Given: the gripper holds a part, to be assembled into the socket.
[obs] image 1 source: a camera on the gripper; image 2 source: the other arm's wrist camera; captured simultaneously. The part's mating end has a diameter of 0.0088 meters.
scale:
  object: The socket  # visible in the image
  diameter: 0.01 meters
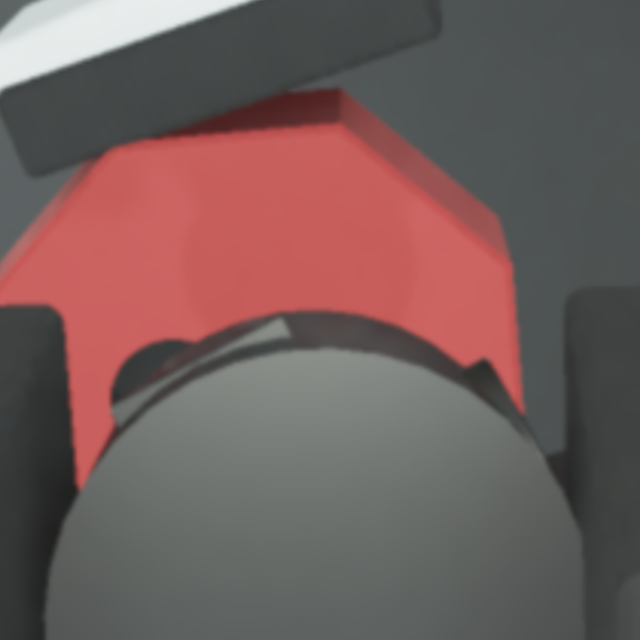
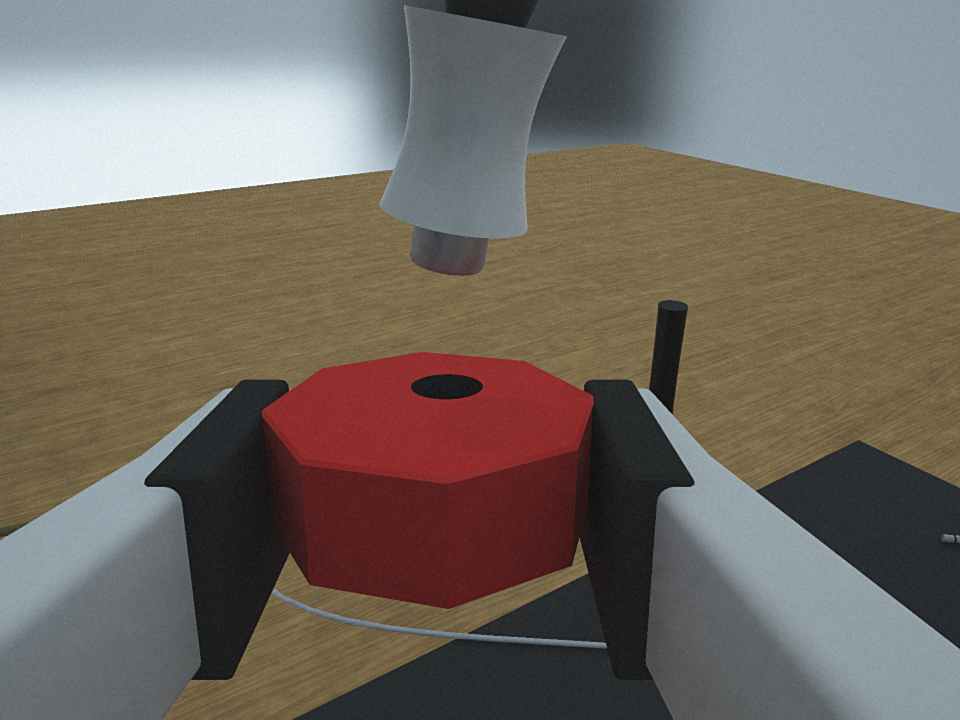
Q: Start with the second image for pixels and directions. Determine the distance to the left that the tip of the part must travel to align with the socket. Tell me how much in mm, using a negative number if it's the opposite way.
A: 0.1

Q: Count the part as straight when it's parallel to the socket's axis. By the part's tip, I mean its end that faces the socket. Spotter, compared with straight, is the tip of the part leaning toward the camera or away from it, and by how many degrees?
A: Away from the camera, 6°

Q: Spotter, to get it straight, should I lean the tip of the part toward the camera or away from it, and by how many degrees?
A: Toward the camera, 6°

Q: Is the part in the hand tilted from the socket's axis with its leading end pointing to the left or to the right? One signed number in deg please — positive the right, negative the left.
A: -9

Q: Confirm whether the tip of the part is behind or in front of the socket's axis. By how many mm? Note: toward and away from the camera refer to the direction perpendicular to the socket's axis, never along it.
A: In front, 10.8 mm
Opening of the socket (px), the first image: (175, 401)
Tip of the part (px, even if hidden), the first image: (301, 428)
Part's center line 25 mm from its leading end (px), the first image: (307, 486)
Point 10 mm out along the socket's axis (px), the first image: (166, 443)
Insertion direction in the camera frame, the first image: [-0.06, -0.26, 0.96]
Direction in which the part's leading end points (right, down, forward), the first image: [-0.09, -0.07, 0.99]
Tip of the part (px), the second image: (446, 263)
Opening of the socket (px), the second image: (446, 386)
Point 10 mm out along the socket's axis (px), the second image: (446, 316)
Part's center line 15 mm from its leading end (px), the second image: (467, 133)
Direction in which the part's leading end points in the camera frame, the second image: [-0.17, 0.90, 0.40]
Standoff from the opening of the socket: 19.4 mm
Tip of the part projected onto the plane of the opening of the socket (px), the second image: (447, 416)
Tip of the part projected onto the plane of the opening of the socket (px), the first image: (305, 347)

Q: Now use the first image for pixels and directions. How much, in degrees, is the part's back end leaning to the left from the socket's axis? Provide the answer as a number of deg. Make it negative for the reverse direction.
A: 0

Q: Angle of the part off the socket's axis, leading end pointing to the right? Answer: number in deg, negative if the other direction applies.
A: 0
